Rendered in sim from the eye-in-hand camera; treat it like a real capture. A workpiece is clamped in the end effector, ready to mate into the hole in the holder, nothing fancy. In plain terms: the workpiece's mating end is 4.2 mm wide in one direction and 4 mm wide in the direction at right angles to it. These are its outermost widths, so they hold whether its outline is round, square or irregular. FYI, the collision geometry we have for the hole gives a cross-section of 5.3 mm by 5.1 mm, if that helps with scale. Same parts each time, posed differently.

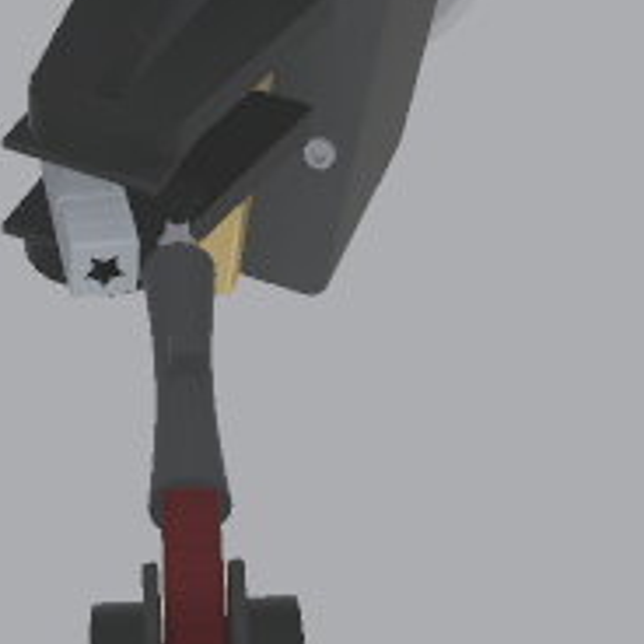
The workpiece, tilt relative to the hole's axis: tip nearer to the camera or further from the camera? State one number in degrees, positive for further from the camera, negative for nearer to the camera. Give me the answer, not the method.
3

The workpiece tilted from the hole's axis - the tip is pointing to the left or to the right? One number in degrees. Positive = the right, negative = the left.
10

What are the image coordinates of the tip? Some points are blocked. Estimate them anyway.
(177, 233)

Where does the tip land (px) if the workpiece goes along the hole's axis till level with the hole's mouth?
(176, 230)

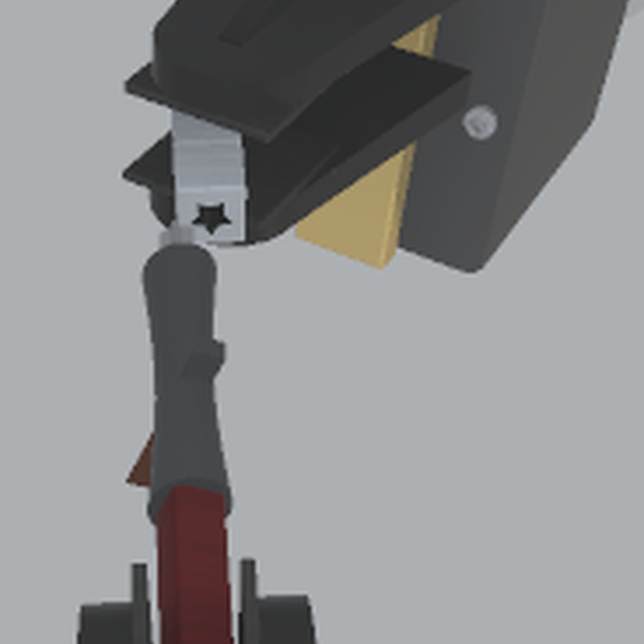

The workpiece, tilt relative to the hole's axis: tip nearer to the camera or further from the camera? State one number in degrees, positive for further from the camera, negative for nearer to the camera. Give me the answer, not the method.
0

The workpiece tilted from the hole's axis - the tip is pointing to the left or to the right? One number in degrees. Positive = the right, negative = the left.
0

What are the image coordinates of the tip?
(177, 233)

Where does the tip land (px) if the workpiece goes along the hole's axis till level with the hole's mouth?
(176, 217)

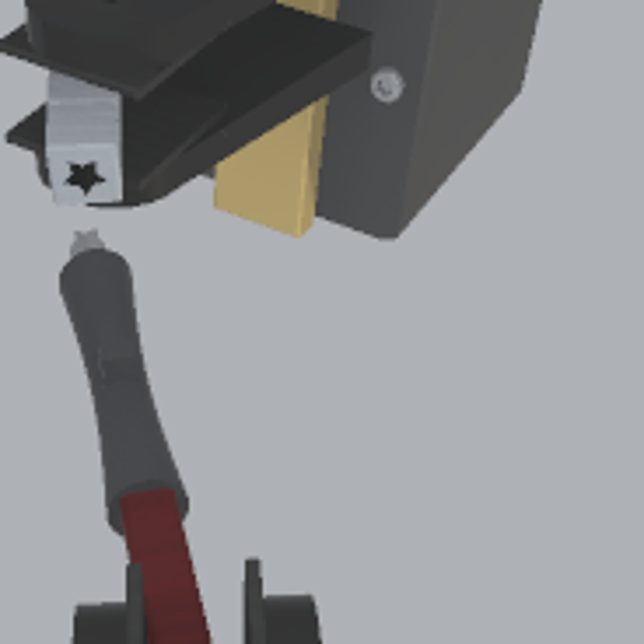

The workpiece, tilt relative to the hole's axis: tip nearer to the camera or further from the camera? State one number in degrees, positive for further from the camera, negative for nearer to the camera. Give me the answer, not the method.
1

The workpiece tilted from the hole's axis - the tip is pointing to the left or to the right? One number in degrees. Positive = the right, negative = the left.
-9

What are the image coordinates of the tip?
(86, 240)

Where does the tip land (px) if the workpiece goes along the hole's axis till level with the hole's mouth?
(86, 200)

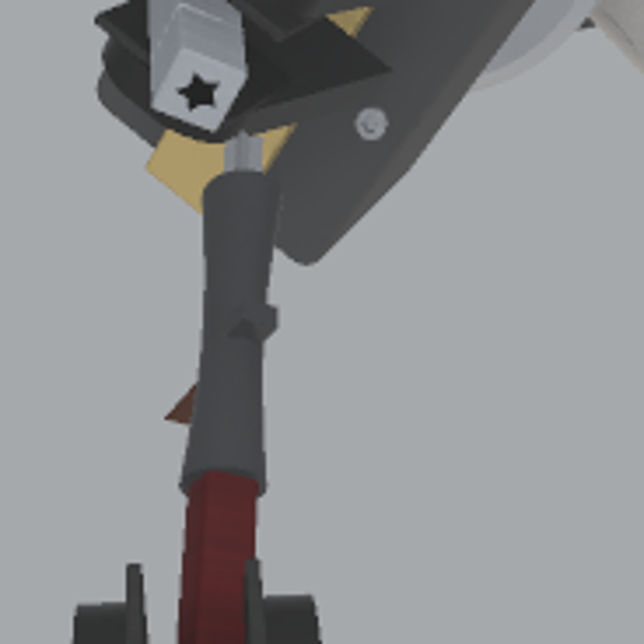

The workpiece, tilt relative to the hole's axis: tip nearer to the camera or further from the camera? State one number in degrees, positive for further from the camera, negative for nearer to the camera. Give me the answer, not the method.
-14

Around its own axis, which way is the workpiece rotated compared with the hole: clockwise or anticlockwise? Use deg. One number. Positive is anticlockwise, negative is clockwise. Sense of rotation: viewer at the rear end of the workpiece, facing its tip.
3

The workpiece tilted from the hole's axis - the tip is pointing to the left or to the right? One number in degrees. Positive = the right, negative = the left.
7

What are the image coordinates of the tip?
(245, 142)

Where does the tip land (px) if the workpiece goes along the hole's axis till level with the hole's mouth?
(240, 87)

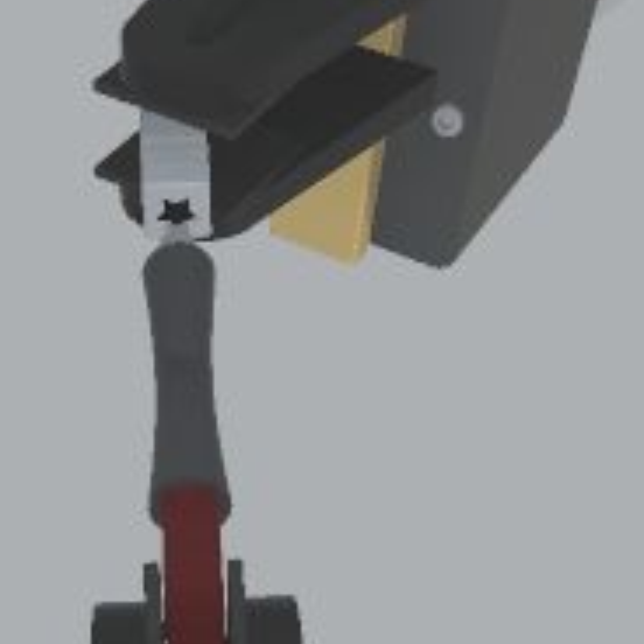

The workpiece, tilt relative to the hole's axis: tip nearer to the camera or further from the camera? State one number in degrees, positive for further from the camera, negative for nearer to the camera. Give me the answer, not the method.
0

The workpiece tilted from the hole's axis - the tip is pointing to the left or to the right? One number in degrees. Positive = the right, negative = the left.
0

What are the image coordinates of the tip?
(177, 233)

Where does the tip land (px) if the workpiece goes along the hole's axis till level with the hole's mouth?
(175, 193)

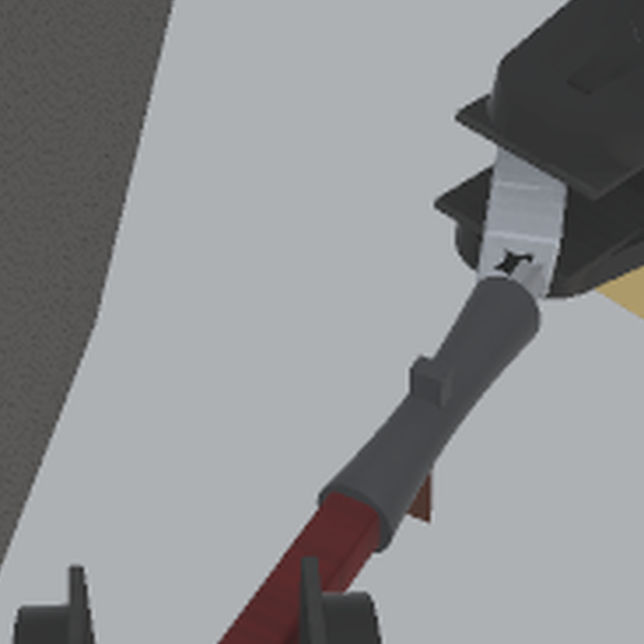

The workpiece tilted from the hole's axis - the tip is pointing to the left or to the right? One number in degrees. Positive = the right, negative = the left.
20

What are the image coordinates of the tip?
(532, 273)

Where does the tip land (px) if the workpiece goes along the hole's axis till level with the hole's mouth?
(533, 268)

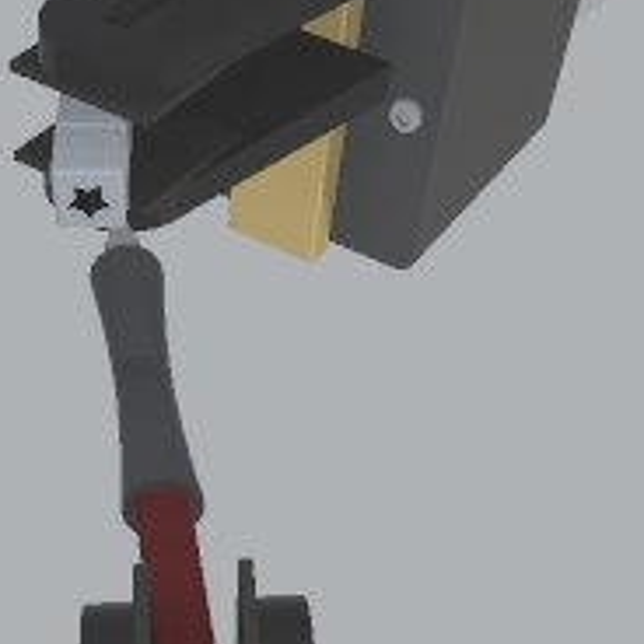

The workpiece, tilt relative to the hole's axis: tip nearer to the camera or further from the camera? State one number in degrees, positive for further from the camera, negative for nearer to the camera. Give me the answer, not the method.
1

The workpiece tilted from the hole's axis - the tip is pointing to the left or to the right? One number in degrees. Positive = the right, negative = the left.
-8

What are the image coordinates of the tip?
(120, 235)

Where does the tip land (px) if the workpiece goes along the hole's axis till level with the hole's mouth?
(121, 217)

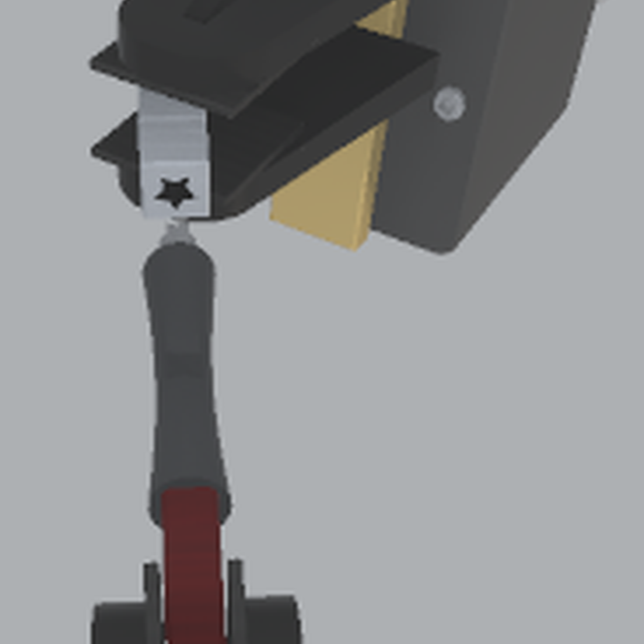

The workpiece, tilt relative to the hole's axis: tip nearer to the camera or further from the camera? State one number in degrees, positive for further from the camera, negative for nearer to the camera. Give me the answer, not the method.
0

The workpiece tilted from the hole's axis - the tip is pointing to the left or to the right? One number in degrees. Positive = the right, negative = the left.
0

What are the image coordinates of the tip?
(177, 233)

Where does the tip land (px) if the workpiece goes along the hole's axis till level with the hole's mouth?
(175, 192)
